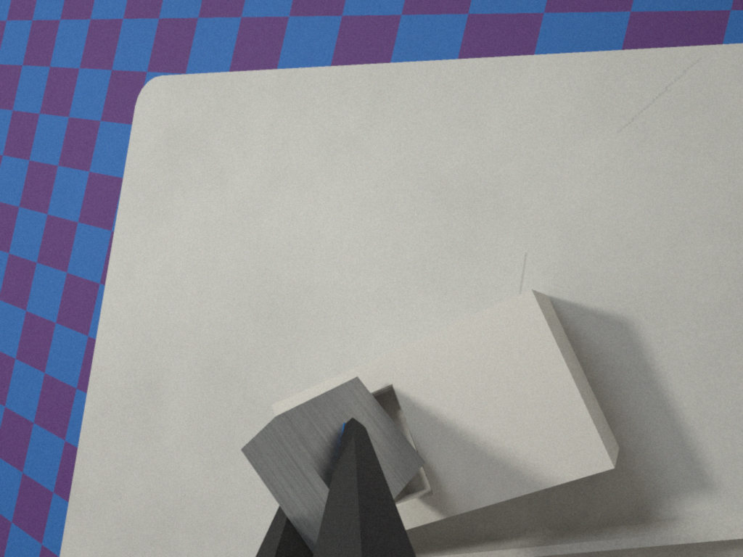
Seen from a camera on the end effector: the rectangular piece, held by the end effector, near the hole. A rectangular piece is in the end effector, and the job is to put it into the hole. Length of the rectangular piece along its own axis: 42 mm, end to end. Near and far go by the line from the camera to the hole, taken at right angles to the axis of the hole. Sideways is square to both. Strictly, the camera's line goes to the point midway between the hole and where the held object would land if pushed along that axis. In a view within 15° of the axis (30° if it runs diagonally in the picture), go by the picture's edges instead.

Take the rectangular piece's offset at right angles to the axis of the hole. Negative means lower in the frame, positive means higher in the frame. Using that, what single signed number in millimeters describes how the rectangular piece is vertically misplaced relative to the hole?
+5.2 mm
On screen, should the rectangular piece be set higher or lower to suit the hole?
lower
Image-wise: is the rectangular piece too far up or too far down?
Too far up
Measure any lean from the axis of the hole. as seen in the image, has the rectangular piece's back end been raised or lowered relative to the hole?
it's been lowered.
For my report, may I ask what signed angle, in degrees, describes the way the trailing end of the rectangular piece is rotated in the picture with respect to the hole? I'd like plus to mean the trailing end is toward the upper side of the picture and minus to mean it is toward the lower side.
-8.1°
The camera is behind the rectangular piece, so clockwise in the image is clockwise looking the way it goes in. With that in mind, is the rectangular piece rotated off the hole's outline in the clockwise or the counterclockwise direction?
It's rotated off in the counterclockwise direction.
